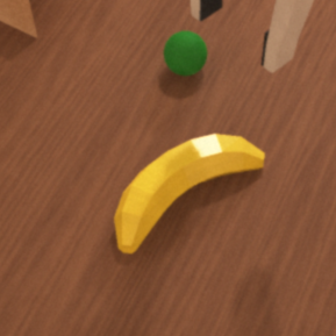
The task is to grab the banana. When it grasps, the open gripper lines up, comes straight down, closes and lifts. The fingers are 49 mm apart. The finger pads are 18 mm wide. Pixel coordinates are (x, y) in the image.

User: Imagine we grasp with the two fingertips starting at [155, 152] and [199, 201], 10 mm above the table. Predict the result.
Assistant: It's held firmly, and lifts cleanly.
